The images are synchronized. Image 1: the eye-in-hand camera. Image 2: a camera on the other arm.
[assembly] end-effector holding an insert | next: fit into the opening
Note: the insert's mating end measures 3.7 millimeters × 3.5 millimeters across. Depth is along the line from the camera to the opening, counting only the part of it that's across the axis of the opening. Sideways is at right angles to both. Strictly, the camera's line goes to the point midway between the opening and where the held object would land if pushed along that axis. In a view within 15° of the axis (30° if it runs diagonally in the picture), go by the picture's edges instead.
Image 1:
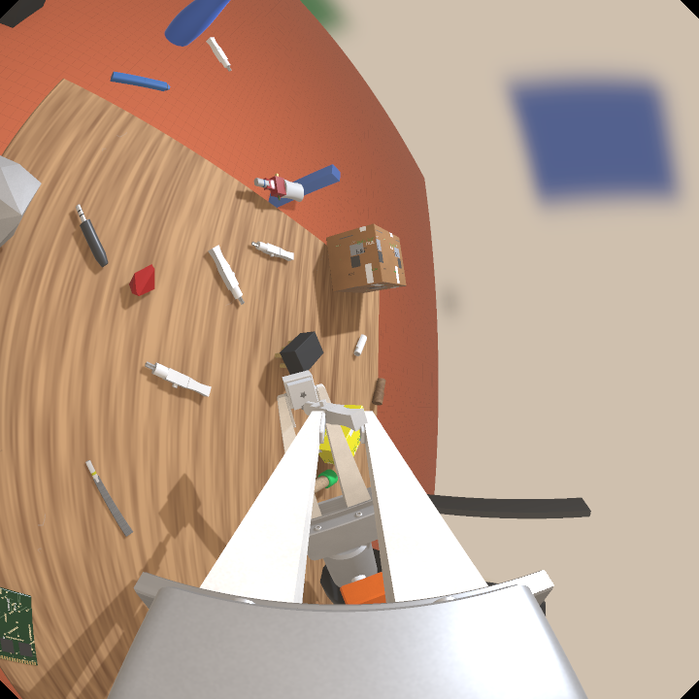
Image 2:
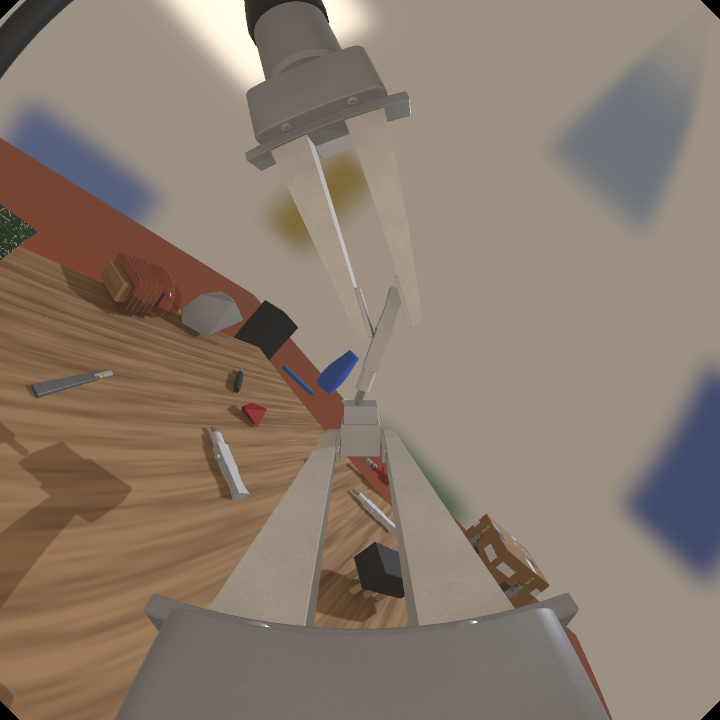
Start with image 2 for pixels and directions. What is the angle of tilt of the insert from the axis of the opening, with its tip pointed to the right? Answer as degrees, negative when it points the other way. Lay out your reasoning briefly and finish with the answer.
Tip at (356, 404)
50 mm back along its center line: (393, 301)
If it were straight, that would be at (356, 293)
The difference has a component of 37.6 px to the right
At about 2.21 px/mm, that's 37.6 / 2.21 = 17.0 mm
Its back end leans asin(17.0 / 50) = 20° that way, so its tip points to the left
=> -20
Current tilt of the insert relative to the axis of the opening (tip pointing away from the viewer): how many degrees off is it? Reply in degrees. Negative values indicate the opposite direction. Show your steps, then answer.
If it were straight, the insert would be seen about 78° from end-on
It's seen about 82° from end-on
Its back end leans 82 - 78 = 4° away from the viewer, so its tip points toward the viewer
=> -4
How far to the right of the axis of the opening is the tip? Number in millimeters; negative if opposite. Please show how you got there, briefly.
Tip at (356, 404), opening at (360, 403)
Gap along the axis ≈ 0.7 mm
Pushed straight in, it lands at (356, 406)
Its miss has a component of 4.2 px to the left
Scale that way ≈ 2.15 px/mm
Offset = 4.2 / 2.15 = 2.0 mm
=> -2.0
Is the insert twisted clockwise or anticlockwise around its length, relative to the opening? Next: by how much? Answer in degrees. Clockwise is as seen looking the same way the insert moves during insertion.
Hard to tell from this view: probably between 3° clockwise and 36° anticlockwise. I'd look again from closer, or from another side.
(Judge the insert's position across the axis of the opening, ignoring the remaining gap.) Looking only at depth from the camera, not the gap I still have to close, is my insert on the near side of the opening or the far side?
It's on the near side.
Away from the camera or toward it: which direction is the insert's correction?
Away from the camera.
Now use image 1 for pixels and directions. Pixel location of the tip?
(303, 407)
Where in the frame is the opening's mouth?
(303, 395)
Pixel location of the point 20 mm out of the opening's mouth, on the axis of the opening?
(308, 404)
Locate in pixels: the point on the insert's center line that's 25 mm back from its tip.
(324, 412)
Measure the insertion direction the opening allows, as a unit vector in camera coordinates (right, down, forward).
[-0.29, -0.09, 0.95]
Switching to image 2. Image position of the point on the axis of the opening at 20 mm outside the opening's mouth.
(360, 361)
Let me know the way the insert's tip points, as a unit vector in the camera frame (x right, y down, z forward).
[-0.34, 0.94, 0.00]
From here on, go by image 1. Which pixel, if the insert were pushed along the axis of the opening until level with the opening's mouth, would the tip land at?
(303, 406)
